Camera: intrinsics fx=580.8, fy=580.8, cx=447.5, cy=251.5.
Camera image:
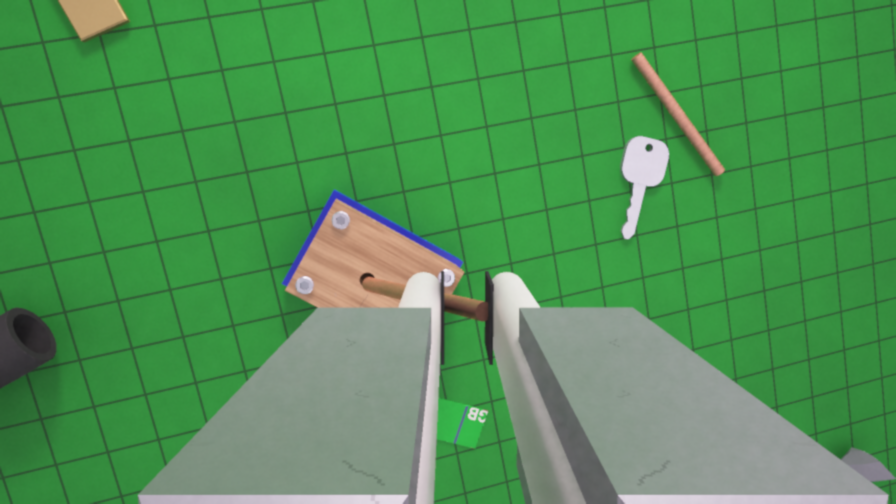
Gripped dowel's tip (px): [369, 284]
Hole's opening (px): [367, 280]
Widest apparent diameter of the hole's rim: 16 px
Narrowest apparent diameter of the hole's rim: 15 px
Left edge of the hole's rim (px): [359, 280]
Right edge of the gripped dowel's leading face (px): [375, 283]
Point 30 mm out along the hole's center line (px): [369, 295]
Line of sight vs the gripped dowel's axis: 26°
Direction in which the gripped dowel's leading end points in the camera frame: [-0.55, -0.06, 0.84]
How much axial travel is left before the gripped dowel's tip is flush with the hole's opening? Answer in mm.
Hard to tell from nearly end-on: probably 12 to 37 mm. A side view would settle it.
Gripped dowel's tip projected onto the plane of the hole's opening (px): [367, 276]
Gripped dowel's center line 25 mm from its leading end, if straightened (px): [371, 298]
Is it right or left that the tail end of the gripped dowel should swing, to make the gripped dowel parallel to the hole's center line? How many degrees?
24° left
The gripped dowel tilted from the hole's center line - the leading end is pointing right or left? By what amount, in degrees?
24° left
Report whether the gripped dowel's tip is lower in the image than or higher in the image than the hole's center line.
Higher
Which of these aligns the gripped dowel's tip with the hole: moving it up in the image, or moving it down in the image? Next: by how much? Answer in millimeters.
1.6 mm down
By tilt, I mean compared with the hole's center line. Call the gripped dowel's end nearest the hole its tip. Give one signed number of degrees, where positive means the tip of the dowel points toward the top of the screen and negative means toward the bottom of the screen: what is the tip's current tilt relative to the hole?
-3
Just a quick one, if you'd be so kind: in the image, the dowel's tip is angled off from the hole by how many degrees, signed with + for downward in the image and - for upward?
+3°
